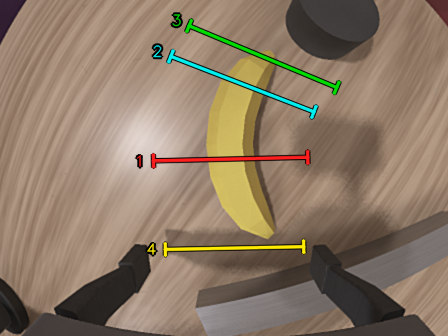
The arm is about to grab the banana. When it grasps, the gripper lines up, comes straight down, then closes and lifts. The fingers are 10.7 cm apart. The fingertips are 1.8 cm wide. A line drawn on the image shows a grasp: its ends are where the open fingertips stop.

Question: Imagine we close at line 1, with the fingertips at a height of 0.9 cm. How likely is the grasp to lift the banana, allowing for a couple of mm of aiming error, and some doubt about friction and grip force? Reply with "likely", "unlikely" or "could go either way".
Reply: likely
